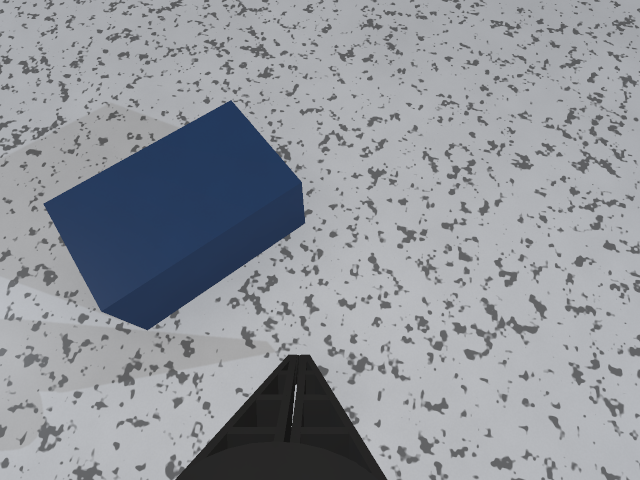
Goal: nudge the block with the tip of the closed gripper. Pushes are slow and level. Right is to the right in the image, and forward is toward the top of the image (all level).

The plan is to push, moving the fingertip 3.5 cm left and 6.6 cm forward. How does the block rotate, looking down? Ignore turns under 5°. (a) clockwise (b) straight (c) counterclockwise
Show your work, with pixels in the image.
The push goes from (299, 358) to (236, 232).
In the image, it goes mostly up.
The center of mass is at (189, 214). Projected to the push's height, it's at (196, 224).
The push's line passes right of the center of mass.
Pushing up, right of the center of mass, turns it counterclockwise.
Answer: c
